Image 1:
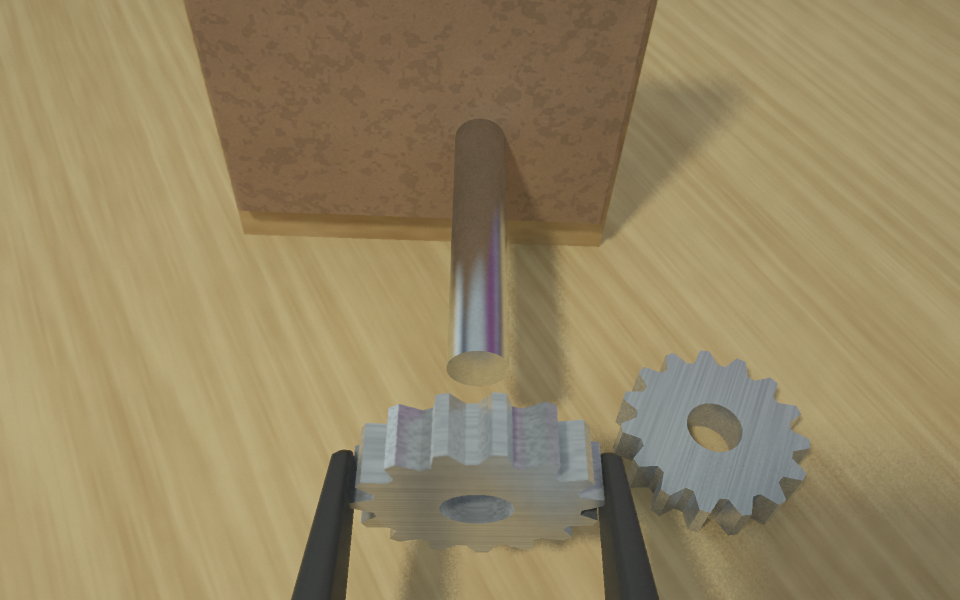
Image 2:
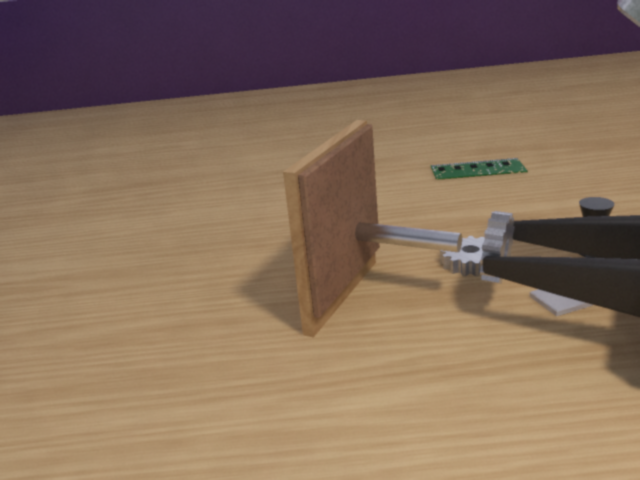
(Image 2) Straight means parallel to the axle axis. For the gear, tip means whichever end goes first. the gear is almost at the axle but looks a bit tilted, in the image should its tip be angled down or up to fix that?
its tip should be angled down.
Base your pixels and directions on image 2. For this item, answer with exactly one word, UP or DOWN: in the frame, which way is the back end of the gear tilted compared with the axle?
DOWN
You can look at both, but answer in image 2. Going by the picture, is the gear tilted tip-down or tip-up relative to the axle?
tip-up
